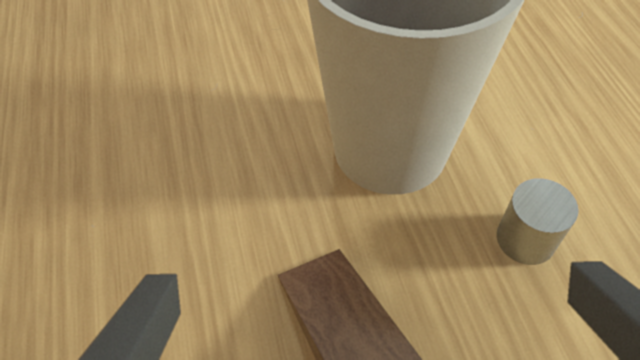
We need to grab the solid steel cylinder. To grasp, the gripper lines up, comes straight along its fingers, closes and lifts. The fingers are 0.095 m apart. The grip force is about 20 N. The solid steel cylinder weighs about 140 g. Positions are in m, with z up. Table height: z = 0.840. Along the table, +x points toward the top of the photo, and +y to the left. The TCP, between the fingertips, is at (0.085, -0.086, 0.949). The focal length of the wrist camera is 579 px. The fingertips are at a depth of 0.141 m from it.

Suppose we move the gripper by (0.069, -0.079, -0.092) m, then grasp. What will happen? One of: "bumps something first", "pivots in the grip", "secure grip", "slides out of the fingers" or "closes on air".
secure grip

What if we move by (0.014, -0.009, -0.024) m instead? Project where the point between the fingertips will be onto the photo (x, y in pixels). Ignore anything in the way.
(398, 278)

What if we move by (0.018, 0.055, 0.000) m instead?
(161, 227)
